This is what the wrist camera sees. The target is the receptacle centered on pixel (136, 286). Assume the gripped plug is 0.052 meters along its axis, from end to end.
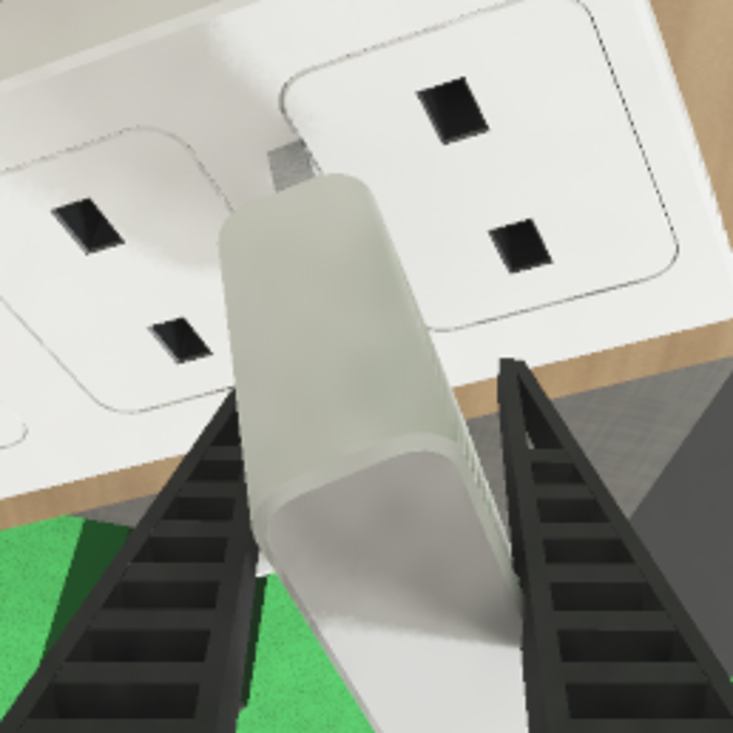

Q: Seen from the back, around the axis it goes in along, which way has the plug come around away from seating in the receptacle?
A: Clockwise
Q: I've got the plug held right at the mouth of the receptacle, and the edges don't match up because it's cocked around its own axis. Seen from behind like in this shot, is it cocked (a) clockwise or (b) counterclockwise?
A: a
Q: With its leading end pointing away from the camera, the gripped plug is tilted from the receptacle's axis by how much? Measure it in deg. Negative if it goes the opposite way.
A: 10.4
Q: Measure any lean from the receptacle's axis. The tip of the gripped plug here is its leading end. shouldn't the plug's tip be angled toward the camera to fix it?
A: yes
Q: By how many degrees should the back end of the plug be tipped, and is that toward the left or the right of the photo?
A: 12.9°, toward the left.
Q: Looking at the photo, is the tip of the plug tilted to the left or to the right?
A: To the left.
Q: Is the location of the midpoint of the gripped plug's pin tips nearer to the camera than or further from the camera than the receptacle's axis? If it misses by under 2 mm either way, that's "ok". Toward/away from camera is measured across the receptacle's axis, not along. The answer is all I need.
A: Nearer
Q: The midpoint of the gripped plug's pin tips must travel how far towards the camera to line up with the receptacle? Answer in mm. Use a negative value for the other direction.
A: -16.7
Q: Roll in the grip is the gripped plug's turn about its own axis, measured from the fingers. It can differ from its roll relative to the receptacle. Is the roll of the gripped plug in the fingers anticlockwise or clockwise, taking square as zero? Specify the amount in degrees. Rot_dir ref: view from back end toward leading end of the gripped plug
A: Anticlockwise, 18.2 deg
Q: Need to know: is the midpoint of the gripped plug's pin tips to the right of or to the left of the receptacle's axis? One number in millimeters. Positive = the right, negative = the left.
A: 20.6
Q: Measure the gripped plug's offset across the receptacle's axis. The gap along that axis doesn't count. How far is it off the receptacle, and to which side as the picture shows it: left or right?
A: 20.6 mm to the right
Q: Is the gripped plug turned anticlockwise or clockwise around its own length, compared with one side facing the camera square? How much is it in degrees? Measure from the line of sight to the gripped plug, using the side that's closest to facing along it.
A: Anticlockwise, 7.3 deg
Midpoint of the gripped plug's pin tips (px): (324,235)
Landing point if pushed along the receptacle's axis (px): (324,229)
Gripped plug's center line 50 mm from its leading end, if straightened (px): (260,672)
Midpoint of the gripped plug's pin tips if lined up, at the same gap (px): (134,292)
